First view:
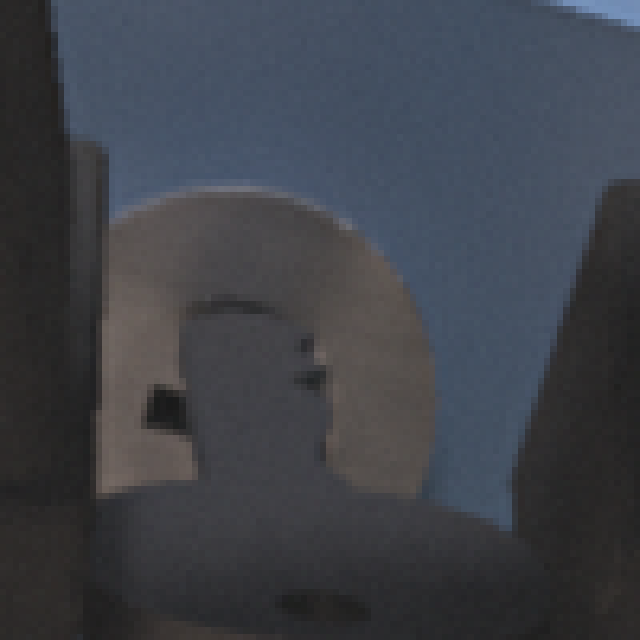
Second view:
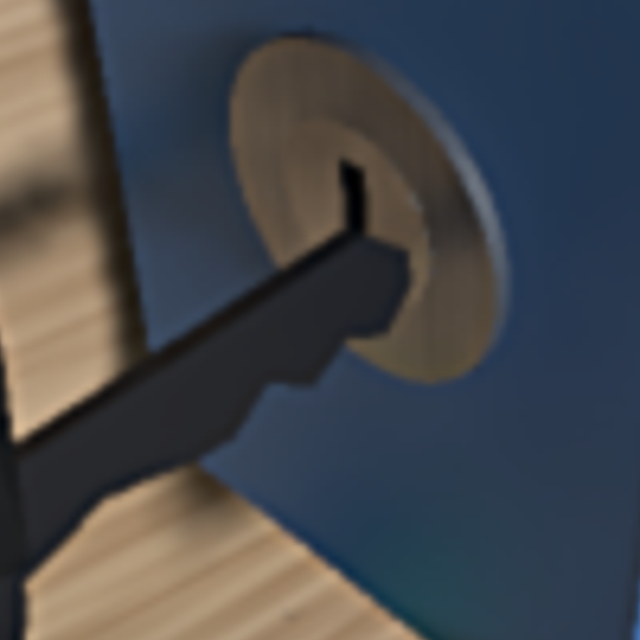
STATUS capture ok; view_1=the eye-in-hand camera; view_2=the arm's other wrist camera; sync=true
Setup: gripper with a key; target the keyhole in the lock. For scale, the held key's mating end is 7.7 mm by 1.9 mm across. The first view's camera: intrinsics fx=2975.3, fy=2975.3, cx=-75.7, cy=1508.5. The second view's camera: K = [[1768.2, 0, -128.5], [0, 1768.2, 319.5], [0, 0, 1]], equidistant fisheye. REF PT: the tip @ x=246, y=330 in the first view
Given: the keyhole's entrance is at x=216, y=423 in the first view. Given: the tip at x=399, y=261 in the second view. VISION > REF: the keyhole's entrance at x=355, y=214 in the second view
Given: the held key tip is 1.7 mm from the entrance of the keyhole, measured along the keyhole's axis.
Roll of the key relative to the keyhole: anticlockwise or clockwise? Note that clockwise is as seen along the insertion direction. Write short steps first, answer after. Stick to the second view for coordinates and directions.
Across its tip, its midline runs from x=397, y=245 to x=402, y=277
Matched to the keyhole, that would run from x=399, y=247 to x=400, y=276
So it's rolled about 10° anticlockwise
Final answer: anticlockwise
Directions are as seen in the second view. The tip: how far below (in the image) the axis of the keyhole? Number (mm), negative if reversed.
4.0
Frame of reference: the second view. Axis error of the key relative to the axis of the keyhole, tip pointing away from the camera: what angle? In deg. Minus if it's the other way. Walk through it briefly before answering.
If it were straight, the key would be seen about 57° from end-on
It's seen about 56° from end-on
Its tail end leans 57 - 56 = 1° nearer to the camera, so its tip points further from the camera
Final answer: 1
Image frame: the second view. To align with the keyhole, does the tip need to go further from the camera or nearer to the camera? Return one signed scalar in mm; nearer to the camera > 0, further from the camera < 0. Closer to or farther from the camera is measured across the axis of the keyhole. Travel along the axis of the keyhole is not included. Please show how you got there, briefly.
The second view: tip at x=399, y=261, keyhole at x=355, y=214
The first view: tip at x=246, y=330, keyhole at x=216, y=423
Let g be the gap along the axis, d the offset away from the second view's camera, and s the offset downward in the second view
s ≈ 4.0 mm
In the second view it looks -0.8 mm out along the axis: 0.85 g + 0.53 d - 0.01 s = -0.8
In the first view it looks -4.4 mm out along the axis: 0.32 g + 0.89 d - 0.31 s = -4.4
Solving: g = 1.7 mm, d = -4.2 mm
Final answer: -4.2
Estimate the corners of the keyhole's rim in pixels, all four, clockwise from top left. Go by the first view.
x=152, y=382, x=293, y=420, x=279, y=462, x=140, y=425
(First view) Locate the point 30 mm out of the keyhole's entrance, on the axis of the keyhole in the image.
x=251, y=627
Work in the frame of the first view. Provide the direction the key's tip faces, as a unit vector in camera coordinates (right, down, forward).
[0.02, -0.59, 0.81]
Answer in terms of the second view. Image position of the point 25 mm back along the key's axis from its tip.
x=92, y=469
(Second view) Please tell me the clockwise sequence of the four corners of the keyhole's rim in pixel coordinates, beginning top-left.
x=338, y=154, x=365, y=170, x=371, y=273, x=346, y=257
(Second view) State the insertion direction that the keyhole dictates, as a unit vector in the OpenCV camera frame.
[0.83, -0.47, 0.29]
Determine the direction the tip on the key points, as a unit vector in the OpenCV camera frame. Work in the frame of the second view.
[0.82, -0.48, 0.32]
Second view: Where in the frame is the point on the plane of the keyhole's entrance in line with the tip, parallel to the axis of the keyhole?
x=418, y=249
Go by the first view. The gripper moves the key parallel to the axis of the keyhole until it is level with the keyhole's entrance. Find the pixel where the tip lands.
x=244, y=321
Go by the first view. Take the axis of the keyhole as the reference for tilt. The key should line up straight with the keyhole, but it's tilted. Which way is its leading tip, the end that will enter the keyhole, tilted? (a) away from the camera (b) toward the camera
a
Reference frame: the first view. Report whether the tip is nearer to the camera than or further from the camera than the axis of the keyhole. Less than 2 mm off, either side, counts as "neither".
nearer
